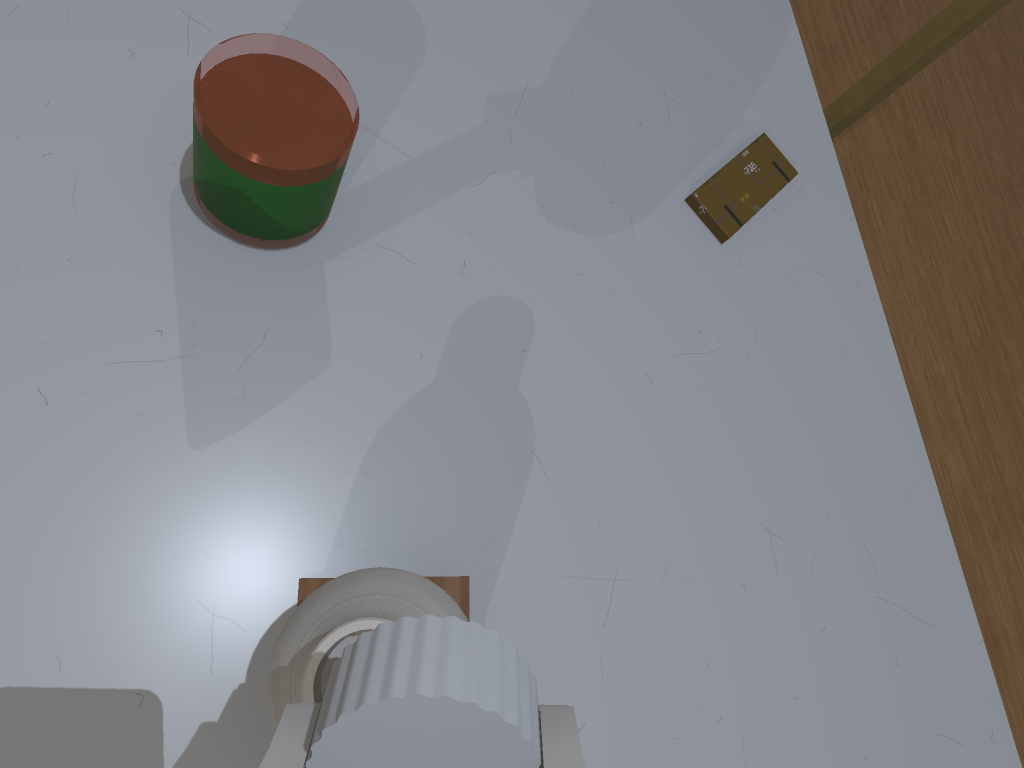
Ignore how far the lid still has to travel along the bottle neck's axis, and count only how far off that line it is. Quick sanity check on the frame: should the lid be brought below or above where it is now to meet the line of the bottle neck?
Below
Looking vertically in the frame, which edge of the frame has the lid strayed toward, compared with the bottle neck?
The top edge
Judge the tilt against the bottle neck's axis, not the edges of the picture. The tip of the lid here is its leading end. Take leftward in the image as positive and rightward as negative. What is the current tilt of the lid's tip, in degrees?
-4°
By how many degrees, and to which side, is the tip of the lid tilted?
4° to the right
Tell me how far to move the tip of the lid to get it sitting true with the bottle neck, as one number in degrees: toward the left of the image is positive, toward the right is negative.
4°
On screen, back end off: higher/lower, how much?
Lower, 43°
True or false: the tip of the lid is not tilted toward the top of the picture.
False
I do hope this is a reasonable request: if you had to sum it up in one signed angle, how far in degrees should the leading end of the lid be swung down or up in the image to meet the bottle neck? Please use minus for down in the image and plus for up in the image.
-43°
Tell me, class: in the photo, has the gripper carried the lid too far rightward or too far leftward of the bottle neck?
It has carried it too far rightward.
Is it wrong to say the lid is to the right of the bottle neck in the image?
No
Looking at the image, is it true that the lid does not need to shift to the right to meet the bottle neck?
Yes
